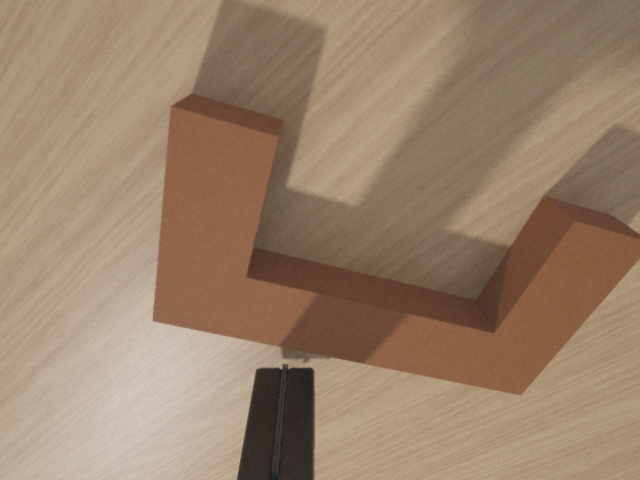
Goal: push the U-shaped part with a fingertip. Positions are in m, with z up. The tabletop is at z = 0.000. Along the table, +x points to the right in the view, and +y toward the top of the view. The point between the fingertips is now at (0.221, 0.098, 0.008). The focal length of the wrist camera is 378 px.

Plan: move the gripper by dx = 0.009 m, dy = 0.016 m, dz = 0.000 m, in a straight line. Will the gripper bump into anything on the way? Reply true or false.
true

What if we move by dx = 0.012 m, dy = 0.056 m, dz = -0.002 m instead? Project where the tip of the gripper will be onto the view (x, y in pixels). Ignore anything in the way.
(329, 219)
